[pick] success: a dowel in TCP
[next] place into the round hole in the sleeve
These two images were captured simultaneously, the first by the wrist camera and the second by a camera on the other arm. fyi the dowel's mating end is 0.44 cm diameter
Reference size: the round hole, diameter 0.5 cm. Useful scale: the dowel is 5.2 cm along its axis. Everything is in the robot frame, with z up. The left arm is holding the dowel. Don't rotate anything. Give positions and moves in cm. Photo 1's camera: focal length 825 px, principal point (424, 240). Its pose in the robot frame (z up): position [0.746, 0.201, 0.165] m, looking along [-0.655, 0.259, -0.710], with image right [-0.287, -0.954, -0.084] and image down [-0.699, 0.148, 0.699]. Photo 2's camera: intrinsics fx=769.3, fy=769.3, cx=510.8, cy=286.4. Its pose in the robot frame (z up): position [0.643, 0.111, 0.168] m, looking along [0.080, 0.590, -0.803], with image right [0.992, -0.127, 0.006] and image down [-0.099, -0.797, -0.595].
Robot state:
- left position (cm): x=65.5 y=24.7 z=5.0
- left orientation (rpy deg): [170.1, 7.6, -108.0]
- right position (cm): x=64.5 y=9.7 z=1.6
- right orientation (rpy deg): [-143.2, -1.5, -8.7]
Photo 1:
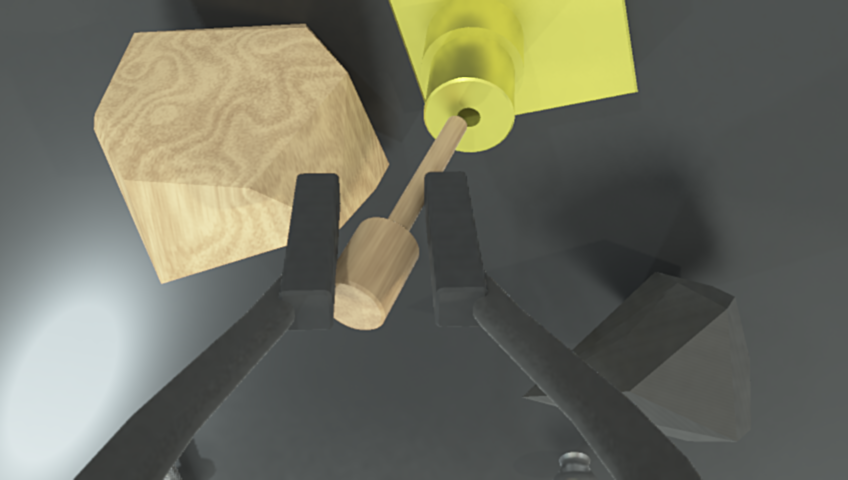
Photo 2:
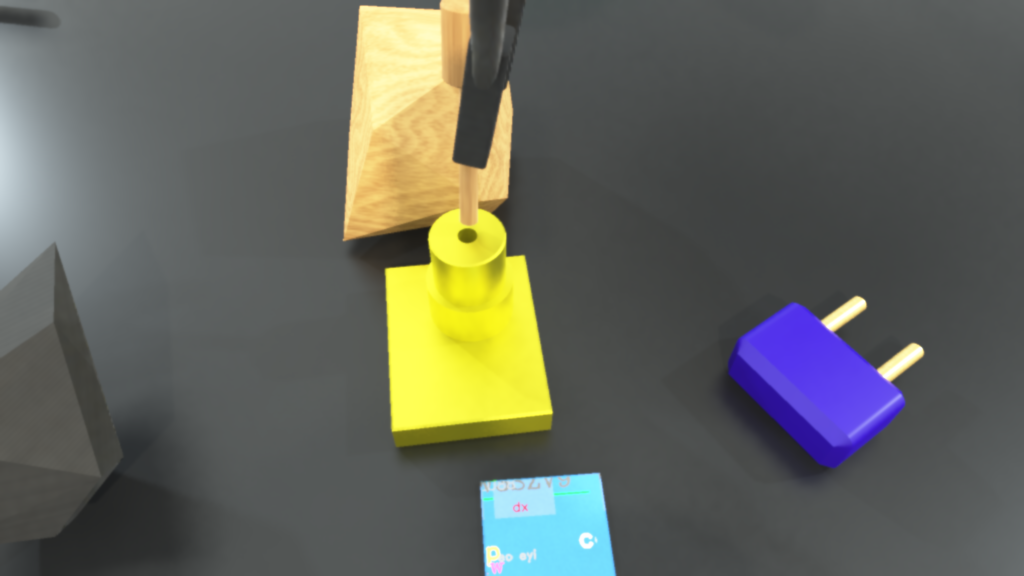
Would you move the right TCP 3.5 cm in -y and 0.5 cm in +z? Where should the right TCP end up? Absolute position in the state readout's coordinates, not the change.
x=64.5 y=6.2 z=2.1
